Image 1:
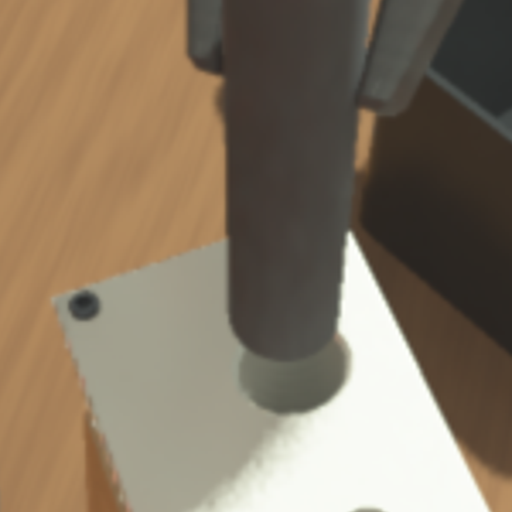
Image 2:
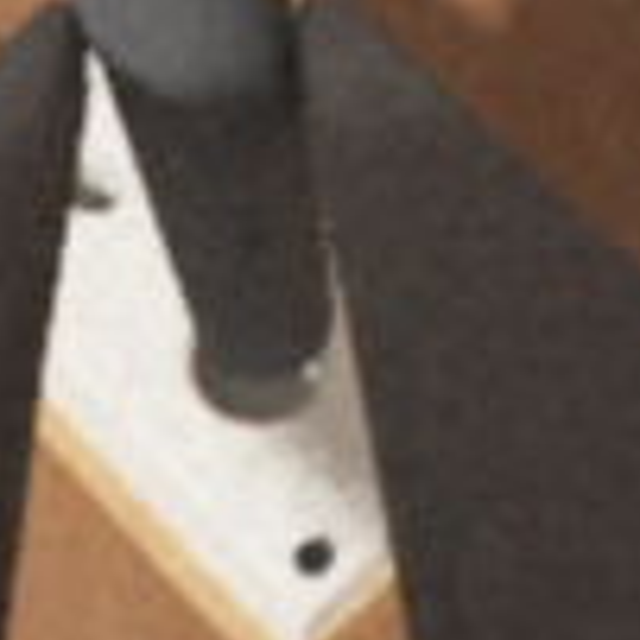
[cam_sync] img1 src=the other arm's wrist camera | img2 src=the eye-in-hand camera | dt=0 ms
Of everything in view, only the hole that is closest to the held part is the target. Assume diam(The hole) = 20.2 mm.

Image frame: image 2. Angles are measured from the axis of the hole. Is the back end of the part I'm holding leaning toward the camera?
No.
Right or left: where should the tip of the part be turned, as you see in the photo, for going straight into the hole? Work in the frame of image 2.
left
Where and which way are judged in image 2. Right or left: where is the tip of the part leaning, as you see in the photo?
right
